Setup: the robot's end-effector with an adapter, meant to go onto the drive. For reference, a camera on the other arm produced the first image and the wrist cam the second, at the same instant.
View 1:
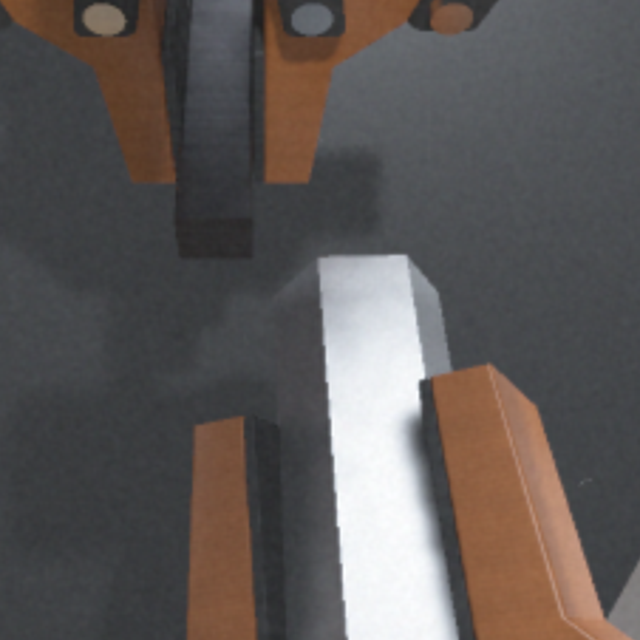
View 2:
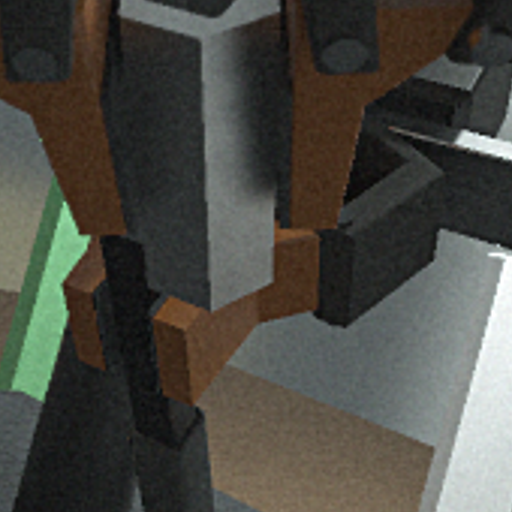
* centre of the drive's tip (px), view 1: (215, 239)
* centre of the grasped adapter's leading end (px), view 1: (355, 292)
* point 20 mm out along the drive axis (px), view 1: (209, 392)
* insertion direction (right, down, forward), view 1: [0.00, -0.80, 0.59]
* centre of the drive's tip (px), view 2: (135, 216)
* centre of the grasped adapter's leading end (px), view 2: (209, 260)
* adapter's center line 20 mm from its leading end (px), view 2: (205, 157)
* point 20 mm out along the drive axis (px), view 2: (120, 119)
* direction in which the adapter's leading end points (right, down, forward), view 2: [0.00, 0.73, 0.68]
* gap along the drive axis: 3.8 mm
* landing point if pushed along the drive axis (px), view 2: (210, 277)
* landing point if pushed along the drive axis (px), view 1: (353, 266)
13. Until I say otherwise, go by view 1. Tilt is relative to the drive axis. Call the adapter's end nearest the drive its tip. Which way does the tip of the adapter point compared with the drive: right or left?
Left
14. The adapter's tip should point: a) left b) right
b
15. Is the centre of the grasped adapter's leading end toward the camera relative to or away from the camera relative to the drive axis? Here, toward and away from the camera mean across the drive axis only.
away
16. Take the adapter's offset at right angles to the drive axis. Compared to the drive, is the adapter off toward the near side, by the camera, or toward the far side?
Toward the far side, 7.2 mm.
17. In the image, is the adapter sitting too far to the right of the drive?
Yes
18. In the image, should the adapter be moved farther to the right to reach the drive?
No
